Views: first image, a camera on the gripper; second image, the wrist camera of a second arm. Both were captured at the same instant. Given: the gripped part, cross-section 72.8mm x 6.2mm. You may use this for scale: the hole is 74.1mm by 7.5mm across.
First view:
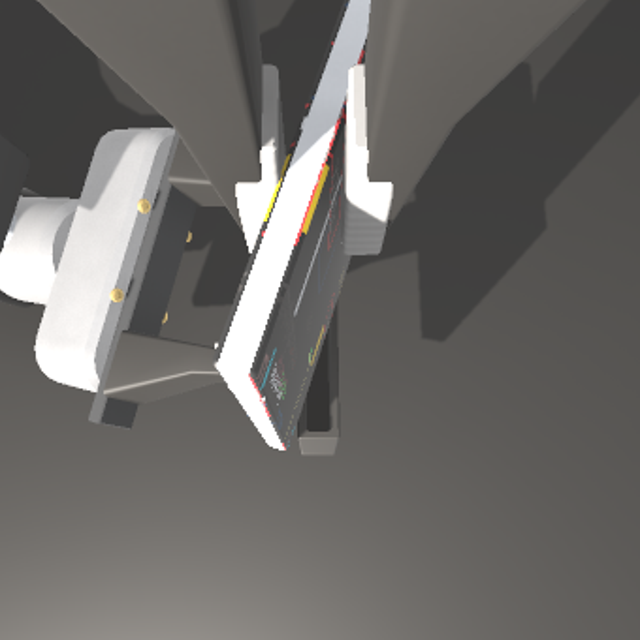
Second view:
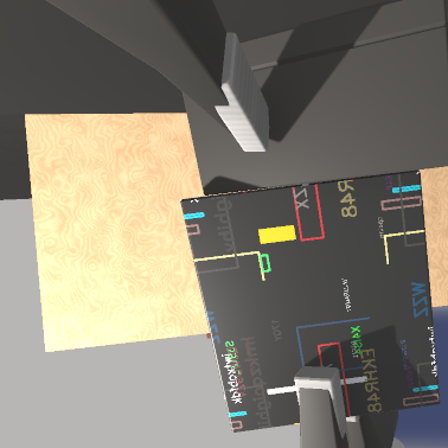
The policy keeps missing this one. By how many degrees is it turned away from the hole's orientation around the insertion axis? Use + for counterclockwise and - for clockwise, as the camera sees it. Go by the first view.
-17.7°

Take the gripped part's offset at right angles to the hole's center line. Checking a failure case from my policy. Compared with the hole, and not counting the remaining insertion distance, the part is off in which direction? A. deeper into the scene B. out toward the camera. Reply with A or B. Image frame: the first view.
B

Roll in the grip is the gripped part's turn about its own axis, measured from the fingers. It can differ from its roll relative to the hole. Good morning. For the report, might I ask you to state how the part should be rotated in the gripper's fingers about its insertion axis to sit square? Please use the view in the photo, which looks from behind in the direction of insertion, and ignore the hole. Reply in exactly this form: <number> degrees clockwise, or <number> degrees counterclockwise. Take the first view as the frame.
17.7 degrees counterclockwise
